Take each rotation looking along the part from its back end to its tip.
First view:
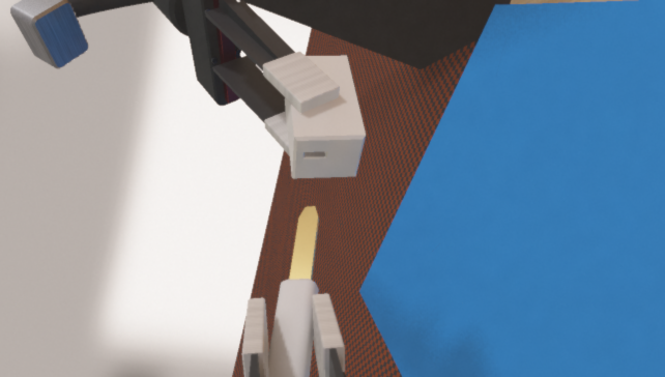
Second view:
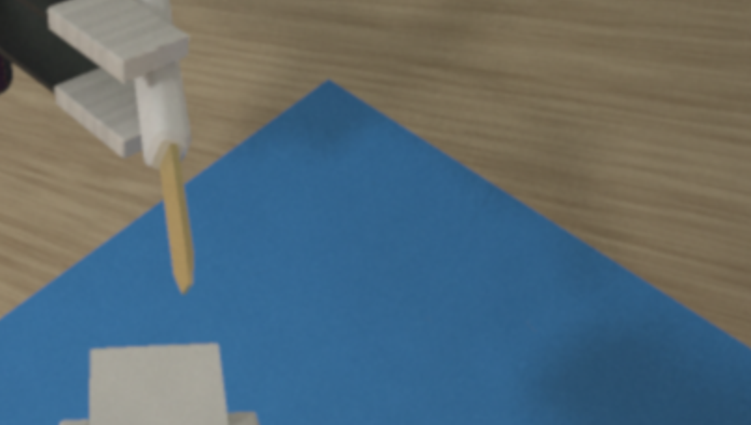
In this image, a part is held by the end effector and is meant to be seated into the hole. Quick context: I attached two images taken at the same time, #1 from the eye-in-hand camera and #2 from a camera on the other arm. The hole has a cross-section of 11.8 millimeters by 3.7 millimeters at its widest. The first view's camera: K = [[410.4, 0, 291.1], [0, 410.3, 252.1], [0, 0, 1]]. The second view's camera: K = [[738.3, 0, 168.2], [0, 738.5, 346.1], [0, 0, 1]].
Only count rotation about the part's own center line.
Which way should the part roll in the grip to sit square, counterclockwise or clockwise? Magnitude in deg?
15° clockwise
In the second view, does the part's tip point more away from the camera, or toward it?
Toward
